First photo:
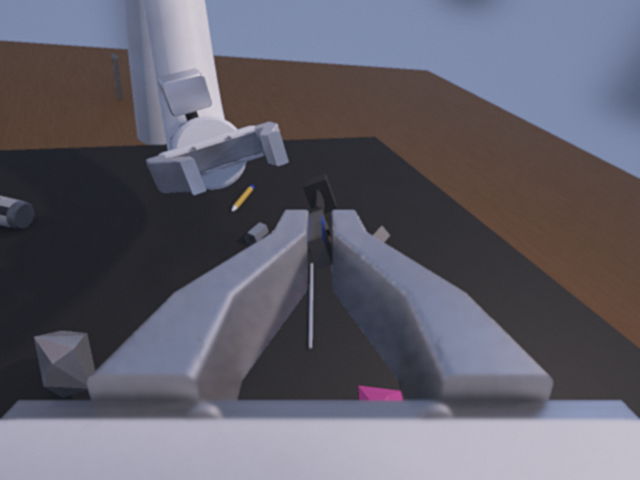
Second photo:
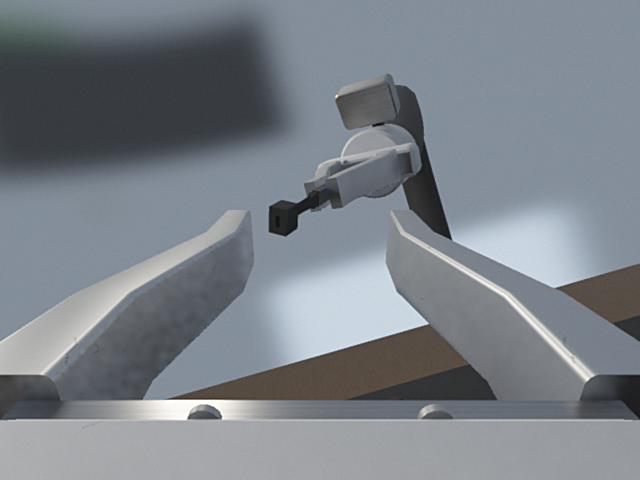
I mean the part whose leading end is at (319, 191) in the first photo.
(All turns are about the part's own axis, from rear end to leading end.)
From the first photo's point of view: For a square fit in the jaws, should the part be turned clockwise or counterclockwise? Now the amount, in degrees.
clockwise, 20 degrees
